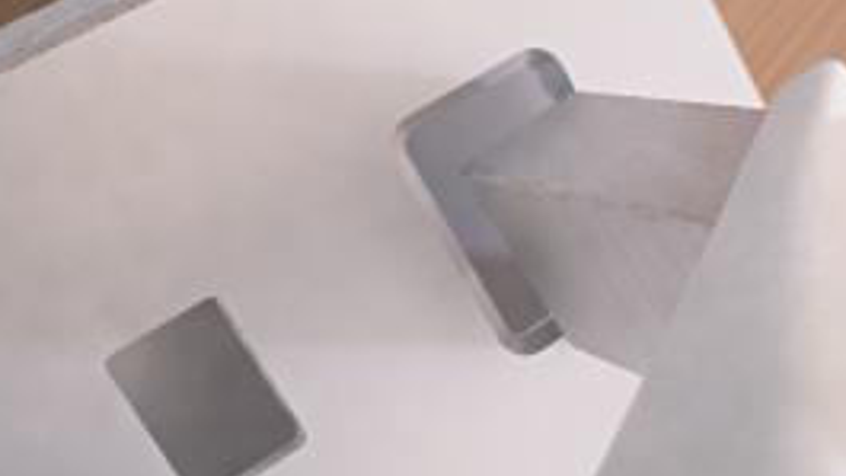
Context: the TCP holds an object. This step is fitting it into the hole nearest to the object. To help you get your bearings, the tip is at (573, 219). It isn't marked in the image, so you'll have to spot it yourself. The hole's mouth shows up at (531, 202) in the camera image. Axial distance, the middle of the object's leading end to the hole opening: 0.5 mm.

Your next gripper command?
Swing the object's rear end 3° toward the top of the picture and 2° further from the camera, pivoting on its tip. Twist it 3° clockwise, as seen from its rear end. Move the object 0.9 mm toward the top of the picture and 3.4 mm nearer to the camera. Then slide it straight in.
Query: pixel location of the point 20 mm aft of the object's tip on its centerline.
(678, 247)
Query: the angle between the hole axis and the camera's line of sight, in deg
22°
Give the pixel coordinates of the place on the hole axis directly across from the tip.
(533, 202)
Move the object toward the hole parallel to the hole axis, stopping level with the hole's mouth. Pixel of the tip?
(571, 218)
